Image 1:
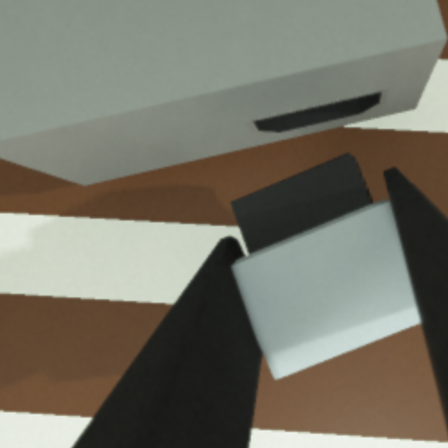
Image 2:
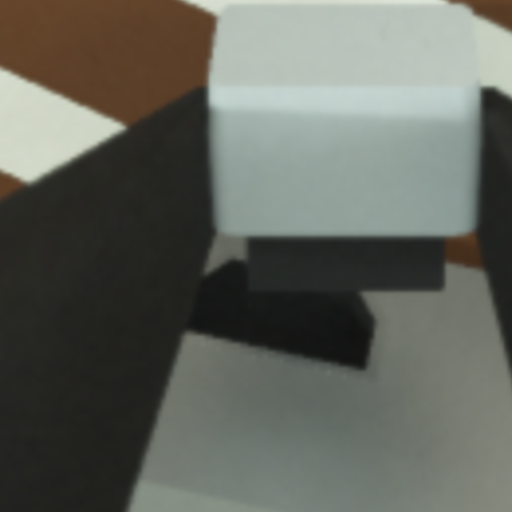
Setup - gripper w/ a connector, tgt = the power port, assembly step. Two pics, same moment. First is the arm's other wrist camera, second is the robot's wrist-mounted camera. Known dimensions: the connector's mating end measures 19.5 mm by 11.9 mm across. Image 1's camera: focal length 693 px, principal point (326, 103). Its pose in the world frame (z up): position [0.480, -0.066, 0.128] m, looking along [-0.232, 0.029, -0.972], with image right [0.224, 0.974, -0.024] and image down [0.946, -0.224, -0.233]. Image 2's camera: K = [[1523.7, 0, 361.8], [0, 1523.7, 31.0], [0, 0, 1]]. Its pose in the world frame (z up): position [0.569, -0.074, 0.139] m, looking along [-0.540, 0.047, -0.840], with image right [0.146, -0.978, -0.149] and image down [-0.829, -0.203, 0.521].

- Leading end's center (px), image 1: (297, 179)
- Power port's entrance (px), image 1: (318, 115)
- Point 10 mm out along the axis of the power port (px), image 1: (333, 175)
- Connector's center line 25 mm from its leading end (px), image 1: (357, 336)
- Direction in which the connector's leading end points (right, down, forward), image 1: [-0.37, -0.90, 0.23]
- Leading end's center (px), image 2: (346, 254)
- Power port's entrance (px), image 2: (282, 309)
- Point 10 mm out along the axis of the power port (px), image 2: (294, 238)
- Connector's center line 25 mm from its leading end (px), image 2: (345, 50)
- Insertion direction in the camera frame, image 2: [-0.15, 0.83, 0.54]
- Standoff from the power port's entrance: 9 mm
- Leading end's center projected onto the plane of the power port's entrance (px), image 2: (334, 320)
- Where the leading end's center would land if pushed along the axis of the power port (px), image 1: (284, 123)
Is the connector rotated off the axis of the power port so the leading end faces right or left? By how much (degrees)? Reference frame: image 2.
Right, 8 deg
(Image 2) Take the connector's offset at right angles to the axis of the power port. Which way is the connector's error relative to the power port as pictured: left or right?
Right
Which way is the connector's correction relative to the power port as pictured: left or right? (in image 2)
Left
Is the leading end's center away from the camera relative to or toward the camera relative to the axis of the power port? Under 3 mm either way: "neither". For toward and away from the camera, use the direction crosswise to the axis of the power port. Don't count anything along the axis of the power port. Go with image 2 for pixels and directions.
neither
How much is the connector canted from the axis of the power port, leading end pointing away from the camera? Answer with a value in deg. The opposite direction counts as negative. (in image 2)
0
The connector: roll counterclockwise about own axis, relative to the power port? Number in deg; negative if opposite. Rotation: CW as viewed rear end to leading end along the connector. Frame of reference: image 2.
9
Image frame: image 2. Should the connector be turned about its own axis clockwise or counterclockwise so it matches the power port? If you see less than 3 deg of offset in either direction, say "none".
Clockwise
